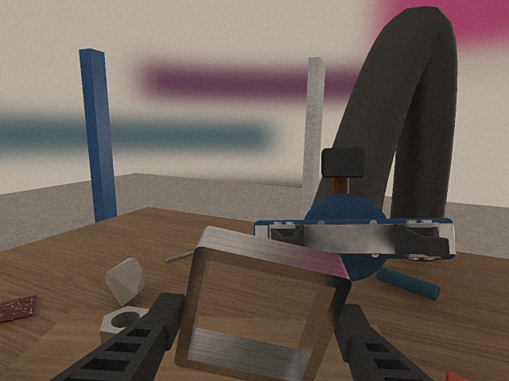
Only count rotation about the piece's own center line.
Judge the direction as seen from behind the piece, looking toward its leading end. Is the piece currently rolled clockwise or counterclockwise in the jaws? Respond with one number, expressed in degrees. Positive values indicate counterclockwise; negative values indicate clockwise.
-11
